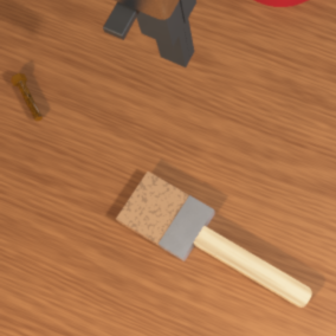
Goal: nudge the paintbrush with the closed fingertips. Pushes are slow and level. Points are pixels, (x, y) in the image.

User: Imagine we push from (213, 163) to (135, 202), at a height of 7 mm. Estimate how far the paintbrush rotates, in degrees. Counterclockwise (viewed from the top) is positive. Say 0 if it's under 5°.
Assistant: 19
